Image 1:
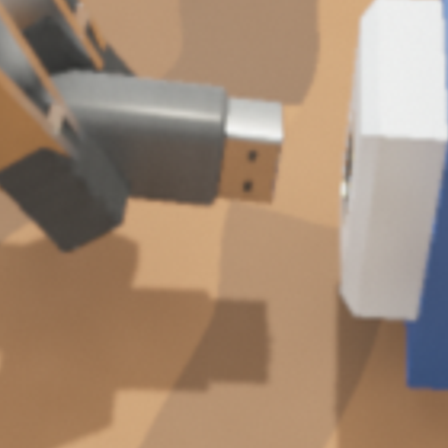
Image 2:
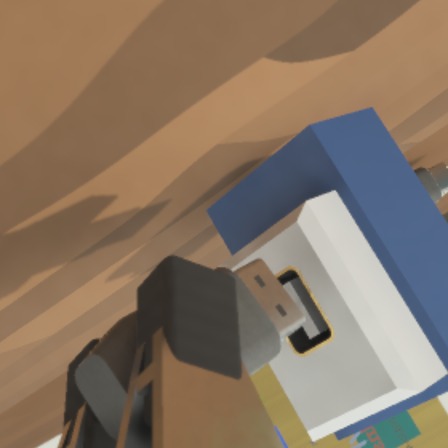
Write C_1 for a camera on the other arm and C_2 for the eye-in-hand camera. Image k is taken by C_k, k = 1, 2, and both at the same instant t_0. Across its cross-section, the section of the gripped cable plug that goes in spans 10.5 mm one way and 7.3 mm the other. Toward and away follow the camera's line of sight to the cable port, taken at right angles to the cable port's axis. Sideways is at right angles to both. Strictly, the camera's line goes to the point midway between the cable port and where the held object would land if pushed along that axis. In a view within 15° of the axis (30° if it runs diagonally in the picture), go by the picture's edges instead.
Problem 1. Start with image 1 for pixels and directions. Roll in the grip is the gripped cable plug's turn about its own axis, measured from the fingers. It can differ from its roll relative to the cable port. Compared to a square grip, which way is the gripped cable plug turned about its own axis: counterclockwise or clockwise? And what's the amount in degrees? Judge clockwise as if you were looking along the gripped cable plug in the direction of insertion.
clockwise, 2°

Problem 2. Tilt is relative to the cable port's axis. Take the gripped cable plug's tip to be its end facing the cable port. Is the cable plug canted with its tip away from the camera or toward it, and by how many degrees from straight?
Tip away from the camera, 3°

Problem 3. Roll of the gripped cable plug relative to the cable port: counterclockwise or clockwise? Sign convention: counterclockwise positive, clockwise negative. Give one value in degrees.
5

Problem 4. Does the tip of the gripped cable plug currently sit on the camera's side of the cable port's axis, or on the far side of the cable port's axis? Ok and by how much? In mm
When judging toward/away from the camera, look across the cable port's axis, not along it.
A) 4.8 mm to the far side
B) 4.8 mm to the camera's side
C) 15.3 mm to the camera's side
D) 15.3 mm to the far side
A

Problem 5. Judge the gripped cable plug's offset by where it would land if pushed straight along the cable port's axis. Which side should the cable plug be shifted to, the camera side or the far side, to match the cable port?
The camera side, 4.8 mm.
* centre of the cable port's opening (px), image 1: [348, 168]
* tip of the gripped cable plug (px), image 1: [277, 154]
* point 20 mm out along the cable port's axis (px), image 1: [175, 157]
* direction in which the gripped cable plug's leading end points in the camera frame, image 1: [0.99, 0.11, 0.01]
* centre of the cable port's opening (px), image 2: [296, 311]
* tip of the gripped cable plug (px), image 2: [269, 300]
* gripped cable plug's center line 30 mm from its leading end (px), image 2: [111, 394]
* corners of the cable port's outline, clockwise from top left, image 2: [260, 289], [293, 266], [334, 335], [298, 355]
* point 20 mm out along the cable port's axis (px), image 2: [201, 358]
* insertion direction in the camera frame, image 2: [0.71, -0.20, 0.67]
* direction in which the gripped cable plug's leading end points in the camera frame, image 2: [0.68, -0.26, 0.68]
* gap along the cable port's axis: 8.2 mm
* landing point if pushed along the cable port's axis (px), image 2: [305, 283]
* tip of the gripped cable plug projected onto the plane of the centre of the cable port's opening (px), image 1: [347, 158]
